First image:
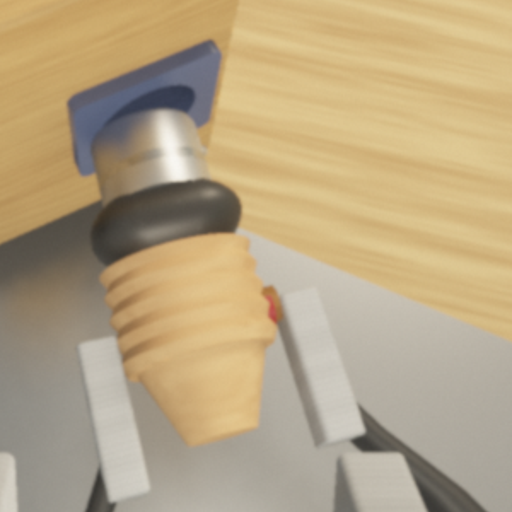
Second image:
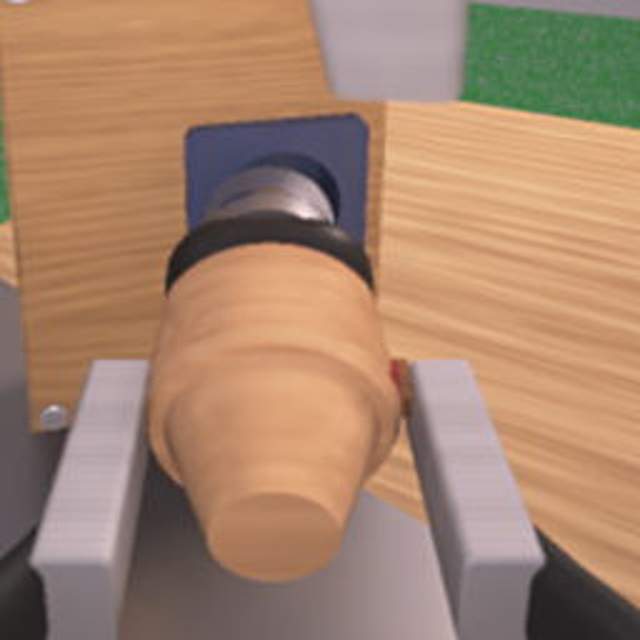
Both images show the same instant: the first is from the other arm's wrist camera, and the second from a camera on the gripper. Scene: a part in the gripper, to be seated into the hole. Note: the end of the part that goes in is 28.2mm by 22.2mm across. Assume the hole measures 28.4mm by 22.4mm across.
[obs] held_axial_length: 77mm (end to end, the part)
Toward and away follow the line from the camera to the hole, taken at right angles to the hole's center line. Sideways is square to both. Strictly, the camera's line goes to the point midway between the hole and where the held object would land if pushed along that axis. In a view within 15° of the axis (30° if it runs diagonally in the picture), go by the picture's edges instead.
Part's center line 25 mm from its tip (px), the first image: [165, 222]
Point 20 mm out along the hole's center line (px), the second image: [303, 259]
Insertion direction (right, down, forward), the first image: [-0.44, -0.79, 0.42]
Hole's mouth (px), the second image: [279, 211]

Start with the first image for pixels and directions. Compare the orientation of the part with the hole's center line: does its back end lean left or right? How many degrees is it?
Left, 12°

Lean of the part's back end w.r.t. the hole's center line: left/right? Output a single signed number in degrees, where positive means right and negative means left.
-12

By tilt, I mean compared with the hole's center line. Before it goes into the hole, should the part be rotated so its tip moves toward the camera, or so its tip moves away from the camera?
It should be rotated so its tip moves toward the camera.
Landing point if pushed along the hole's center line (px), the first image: [136, 124]
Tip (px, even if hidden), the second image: [267, 223]
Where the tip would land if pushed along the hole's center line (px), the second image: [264, 216]
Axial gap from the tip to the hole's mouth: 3 mm
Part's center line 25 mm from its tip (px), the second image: [269, 290]
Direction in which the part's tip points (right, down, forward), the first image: [-0.24, -0.86, 0.46]
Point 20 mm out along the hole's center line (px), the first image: [182, 180]
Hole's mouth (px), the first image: [148, 118]
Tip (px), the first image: [141, 134]
